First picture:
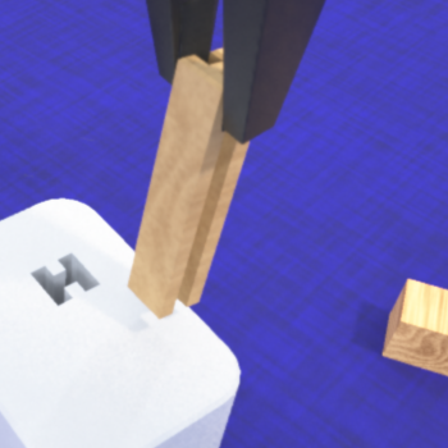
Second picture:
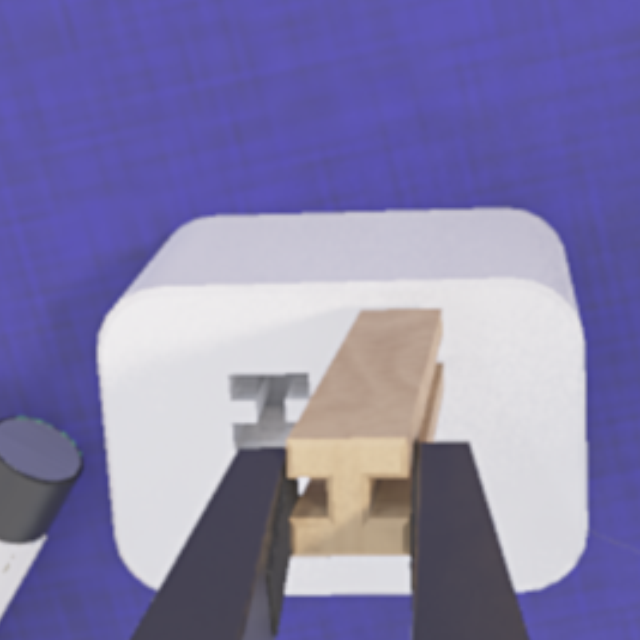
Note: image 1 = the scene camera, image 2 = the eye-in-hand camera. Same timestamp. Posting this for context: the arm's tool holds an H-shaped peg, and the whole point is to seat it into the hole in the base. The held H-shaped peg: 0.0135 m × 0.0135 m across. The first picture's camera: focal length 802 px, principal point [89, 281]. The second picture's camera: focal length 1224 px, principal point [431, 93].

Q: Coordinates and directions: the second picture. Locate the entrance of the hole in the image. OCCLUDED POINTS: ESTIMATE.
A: [271, 411]

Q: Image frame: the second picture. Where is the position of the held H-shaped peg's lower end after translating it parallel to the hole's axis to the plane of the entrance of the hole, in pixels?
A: [405, 331]

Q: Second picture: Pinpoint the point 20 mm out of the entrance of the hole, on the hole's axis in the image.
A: [250, 467]

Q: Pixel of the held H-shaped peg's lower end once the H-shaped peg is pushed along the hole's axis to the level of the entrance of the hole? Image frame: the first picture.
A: [159, 313]

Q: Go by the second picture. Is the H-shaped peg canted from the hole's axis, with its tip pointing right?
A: yes

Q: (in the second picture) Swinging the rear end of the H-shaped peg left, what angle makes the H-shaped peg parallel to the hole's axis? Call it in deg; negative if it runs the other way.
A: -4

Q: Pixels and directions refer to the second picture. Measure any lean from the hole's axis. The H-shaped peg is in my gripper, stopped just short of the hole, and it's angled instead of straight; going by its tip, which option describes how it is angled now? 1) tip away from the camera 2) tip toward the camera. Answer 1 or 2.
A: 1

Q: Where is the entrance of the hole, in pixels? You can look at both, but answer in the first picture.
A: [65, 278]

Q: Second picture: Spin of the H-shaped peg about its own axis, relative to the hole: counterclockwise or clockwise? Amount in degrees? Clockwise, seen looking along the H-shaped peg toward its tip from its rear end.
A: 0°

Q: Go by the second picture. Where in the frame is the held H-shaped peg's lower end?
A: [403, 347]

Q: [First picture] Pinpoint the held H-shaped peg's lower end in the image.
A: [162, 296]

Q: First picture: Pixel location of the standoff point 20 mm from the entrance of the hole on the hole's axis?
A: [65, 227]

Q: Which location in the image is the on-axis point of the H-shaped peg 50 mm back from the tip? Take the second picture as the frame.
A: [365, 450]

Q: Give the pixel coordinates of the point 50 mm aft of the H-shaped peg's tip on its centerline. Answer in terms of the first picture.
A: [206, 134]

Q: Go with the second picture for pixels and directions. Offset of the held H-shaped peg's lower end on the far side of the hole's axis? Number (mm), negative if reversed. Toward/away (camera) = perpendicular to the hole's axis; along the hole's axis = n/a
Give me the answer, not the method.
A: -20.7

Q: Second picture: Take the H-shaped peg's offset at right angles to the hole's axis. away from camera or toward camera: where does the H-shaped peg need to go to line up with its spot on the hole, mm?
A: away from camera, 20.7 mm

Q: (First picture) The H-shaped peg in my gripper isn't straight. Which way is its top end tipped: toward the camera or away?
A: Away from the camera.
